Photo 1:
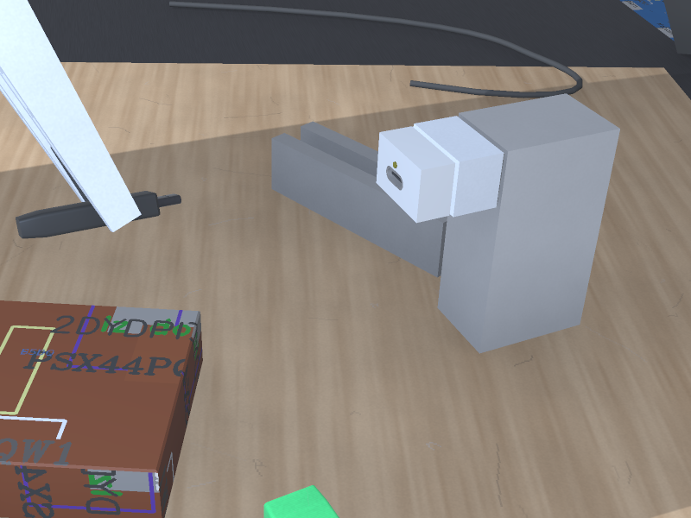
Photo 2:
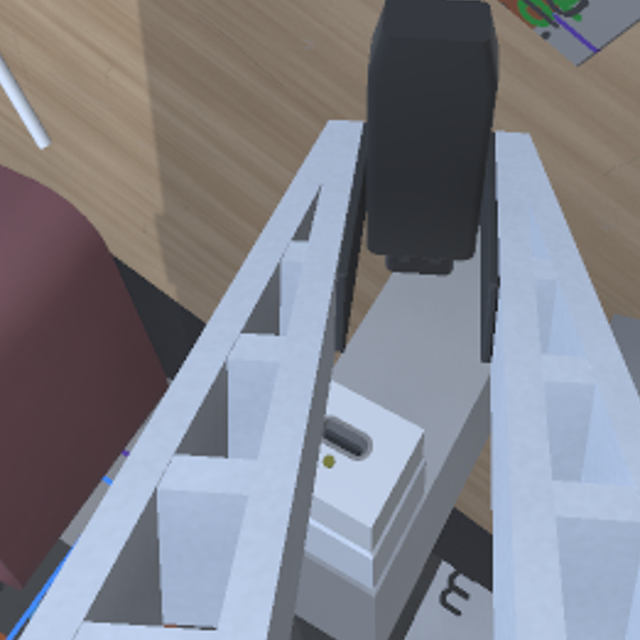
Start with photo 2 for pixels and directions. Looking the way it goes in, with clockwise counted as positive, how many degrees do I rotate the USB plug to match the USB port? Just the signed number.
+24.7
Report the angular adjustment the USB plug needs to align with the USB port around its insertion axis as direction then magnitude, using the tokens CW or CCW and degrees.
CW 24.7
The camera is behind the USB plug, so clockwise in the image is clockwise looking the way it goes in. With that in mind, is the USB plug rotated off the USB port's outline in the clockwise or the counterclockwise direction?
It's rotated off in the counterclockwise direction.
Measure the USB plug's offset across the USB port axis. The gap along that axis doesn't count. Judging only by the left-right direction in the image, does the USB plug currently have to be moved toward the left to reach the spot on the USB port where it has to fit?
Yes
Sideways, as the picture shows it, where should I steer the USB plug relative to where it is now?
Further left
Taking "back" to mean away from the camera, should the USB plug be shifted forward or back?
back
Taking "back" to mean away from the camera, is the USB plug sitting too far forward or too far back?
too far forward
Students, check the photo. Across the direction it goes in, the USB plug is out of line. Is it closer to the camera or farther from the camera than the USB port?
Closer
